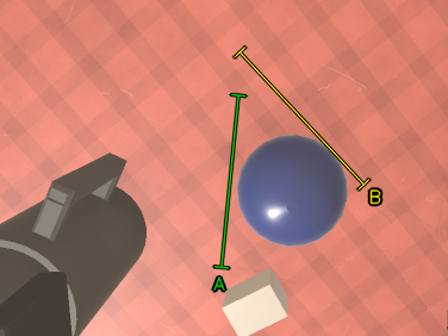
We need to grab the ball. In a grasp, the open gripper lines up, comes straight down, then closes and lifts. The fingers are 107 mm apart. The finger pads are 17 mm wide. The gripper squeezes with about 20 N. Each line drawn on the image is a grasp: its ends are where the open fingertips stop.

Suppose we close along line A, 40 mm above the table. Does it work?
No.
